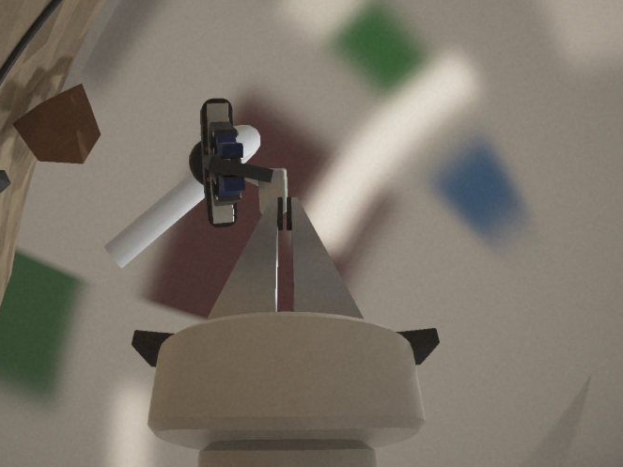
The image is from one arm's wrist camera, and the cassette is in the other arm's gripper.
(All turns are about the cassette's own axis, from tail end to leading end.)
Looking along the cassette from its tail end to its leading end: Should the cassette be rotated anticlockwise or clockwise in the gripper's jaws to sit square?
Clockwise
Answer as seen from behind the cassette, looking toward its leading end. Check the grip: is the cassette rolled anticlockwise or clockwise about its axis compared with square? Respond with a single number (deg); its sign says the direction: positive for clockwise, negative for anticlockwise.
-15
